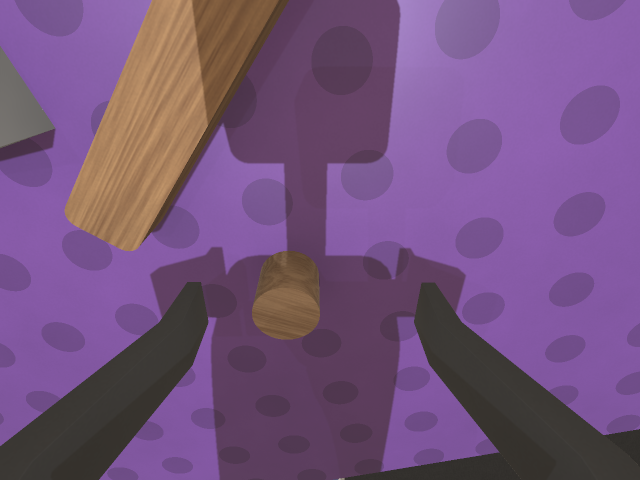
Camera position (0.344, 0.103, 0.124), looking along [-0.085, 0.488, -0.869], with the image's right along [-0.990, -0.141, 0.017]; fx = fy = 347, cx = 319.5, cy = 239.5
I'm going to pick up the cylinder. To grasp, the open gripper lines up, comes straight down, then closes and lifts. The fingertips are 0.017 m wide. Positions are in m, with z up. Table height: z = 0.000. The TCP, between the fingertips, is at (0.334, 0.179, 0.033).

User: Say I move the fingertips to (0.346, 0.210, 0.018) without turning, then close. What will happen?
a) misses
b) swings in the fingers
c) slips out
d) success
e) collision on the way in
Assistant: c

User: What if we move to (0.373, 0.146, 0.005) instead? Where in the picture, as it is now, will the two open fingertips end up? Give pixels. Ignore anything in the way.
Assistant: (110, 167) and (316, 169)

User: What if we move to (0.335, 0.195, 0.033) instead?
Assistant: (203, 337) and (402, 337)
